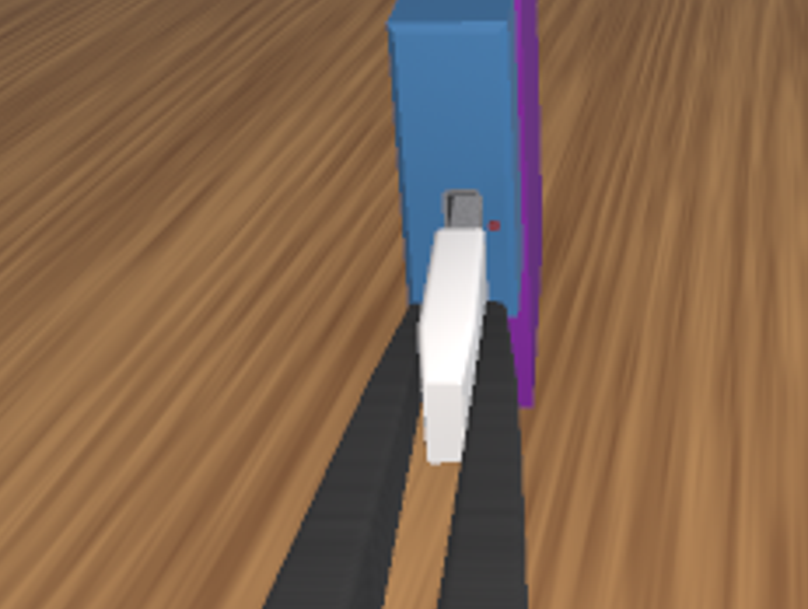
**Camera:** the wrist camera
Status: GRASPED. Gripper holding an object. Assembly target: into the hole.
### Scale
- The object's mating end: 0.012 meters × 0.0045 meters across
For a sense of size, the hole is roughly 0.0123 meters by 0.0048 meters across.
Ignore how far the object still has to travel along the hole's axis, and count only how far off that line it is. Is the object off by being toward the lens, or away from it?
Toward the lens, 2.3 mm.

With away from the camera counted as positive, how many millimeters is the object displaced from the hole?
-2.3 mm

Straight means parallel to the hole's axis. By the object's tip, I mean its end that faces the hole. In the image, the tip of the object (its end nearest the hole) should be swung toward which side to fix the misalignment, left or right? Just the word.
right

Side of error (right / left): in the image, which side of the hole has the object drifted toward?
Right

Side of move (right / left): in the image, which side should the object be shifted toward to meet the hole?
Left
